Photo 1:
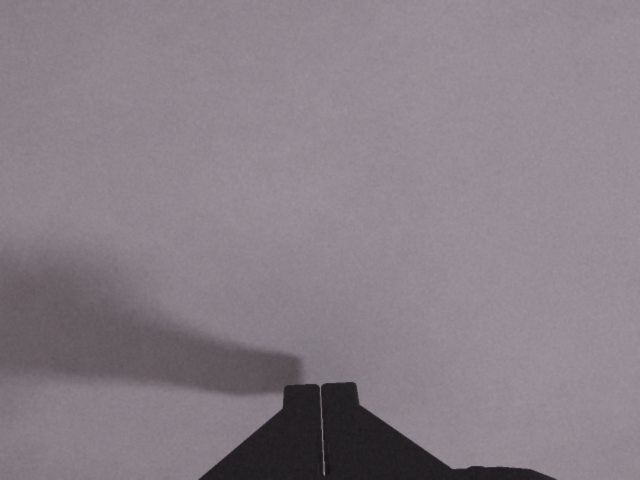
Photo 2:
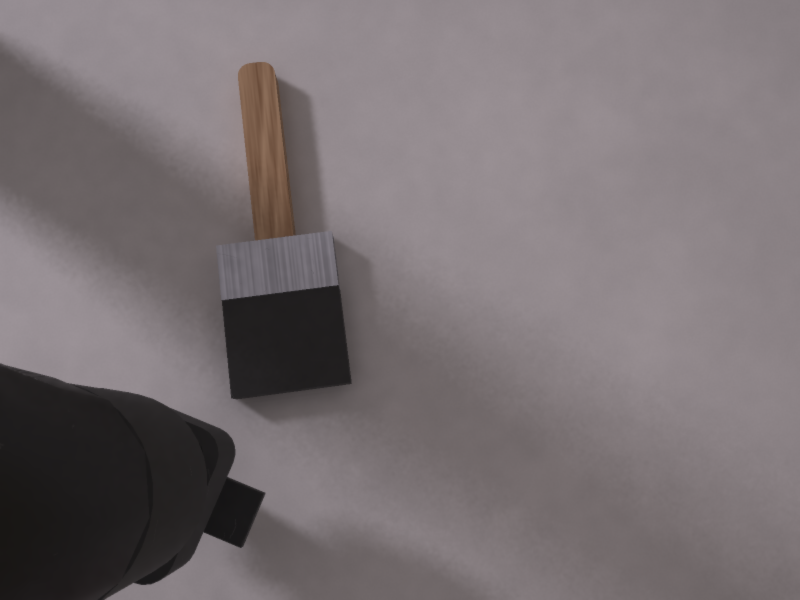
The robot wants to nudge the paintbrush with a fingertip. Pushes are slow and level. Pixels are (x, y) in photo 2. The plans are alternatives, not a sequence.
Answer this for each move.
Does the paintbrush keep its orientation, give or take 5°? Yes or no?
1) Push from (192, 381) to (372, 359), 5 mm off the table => No
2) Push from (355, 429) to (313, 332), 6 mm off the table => Yes
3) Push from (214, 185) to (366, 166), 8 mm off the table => No
